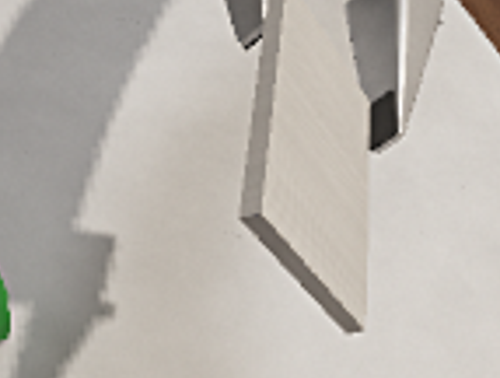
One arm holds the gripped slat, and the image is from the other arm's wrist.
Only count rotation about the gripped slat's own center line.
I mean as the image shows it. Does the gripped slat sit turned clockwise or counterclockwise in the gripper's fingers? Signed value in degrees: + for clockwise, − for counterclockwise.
17
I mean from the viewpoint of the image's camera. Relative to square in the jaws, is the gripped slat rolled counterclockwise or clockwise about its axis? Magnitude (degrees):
17° clockwise
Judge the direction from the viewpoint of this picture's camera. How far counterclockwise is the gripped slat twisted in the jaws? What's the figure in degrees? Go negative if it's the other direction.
-17
